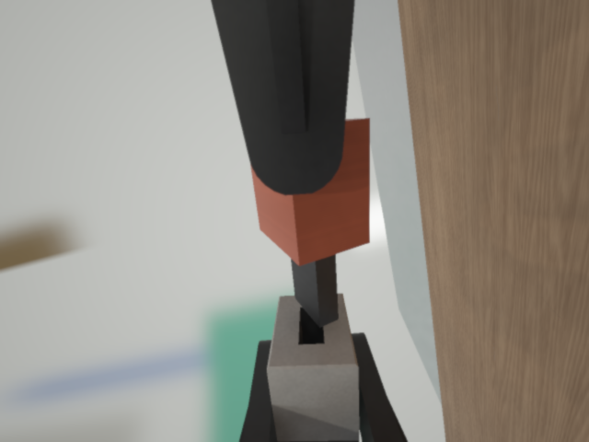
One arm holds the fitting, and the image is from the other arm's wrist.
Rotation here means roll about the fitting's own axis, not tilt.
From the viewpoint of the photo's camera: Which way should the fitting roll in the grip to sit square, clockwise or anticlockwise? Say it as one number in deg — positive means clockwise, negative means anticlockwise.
28
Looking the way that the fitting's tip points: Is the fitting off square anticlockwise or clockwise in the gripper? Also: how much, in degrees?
28° anticlockwise
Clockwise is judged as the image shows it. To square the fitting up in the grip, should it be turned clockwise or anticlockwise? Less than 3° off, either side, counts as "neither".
clockwise
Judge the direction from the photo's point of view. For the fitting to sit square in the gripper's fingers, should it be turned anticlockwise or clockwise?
clockwise
